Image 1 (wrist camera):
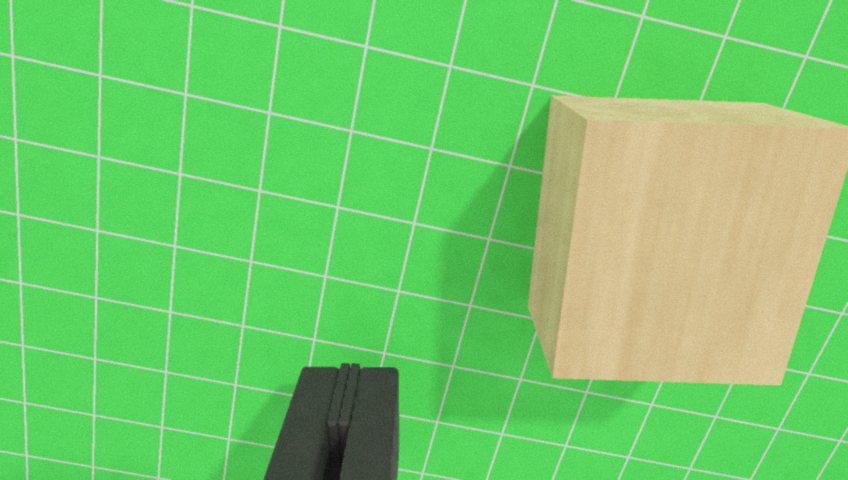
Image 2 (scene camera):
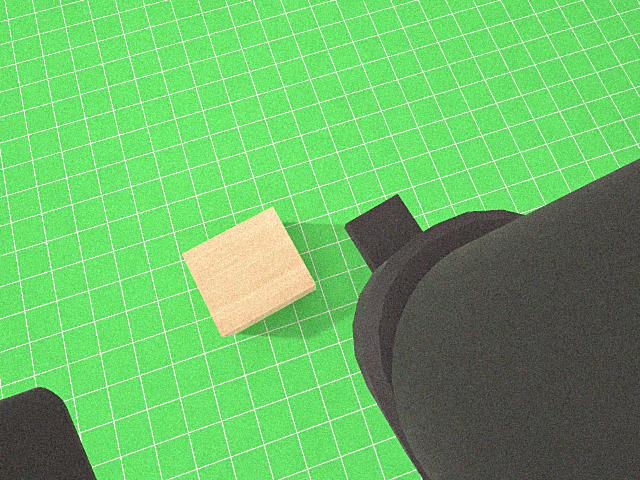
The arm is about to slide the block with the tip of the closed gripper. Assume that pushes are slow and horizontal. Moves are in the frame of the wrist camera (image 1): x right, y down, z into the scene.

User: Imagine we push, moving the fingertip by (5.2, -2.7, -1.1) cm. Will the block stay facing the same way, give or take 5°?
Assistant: No.
